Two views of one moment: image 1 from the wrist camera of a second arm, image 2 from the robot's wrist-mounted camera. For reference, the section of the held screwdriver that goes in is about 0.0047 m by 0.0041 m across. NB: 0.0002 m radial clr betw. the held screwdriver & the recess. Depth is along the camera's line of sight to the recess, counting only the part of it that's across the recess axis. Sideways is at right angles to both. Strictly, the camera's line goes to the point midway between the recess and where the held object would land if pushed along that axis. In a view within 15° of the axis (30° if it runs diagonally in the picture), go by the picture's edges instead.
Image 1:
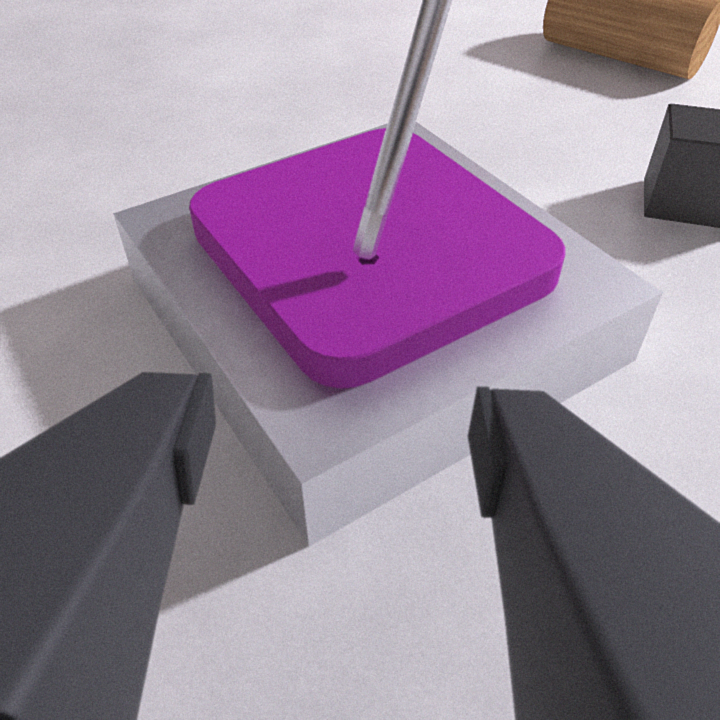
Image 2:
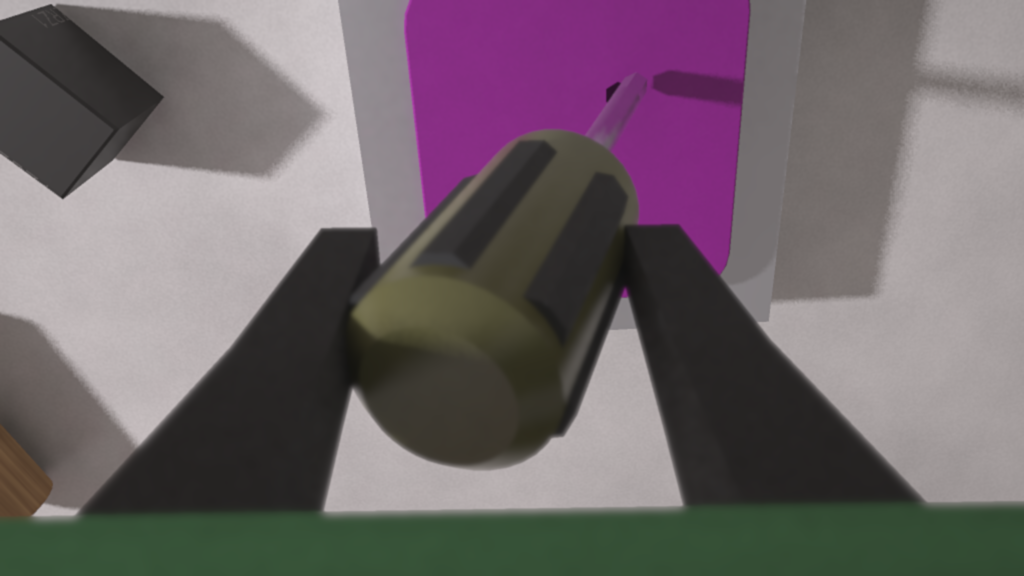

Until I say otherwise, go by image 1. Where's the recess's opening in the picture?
(367, 257)

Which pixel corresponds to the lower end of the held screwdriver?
(363, 254)

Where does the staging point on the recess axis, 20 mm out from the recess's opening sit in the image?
(367, 173)

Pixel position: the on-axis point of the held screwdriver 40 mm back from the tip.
(423, 47)

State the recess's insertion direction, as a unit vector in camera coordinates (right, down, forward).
[0.01, 0.69, 0.72]

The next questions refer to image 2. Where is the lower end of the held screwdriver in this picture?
(635, 84)

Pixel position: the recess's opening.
(617, 94)

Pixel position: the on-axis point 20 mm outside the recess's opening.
(633, 125)

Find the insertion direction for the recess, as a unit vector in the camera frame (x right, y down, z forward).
[-0.02, -0.47, 0.88]

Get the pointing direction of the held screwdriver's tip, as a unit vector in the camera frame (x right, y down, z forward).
[0.30, -0.48, 0.82]

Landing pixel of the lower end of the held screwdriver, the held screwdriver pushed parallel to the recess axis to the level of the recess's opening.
(632, 79)

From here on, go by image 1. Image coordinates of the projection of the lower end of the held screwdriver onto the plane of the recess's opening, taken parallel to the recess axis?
(363, 269)

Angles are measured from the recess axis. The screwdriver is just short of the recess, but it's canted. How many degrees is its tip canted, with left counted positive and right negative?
+15°

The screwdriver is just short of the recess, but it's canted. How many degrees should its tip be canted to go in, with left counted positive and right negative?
-15°

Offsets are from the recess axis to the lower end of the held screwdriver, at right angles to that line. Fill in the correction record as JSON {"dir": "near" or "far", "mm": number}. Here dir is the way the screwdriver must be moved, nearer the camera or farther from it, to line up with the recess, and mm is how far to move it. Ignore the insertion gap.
{"dir": "far", "mm": 3.9}

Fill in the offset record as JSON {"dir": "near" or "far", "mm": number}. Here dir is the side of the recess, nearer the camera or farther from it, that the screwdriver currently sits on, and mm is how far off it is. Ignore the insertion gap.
{"dir": "near", "mm": 3.9}

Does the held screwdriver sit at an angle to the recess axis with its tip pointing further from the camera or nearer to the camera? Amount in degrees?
nearer, 11°

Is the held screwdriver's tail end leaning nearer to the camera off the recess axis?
no

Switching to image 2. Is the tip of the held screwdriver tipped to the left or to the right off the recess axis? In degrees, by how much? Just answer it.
right, 16°

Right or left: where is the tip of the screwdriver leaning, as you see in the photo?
right
